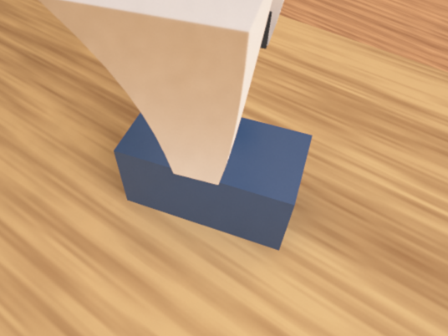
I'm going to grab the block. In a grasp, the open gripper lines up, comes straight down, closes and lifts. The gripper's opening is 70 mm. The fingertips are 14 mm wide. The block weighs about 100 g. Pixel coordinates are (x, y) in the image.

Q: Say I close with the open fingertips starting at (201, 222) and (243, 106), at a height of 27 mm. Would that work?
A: Yes.
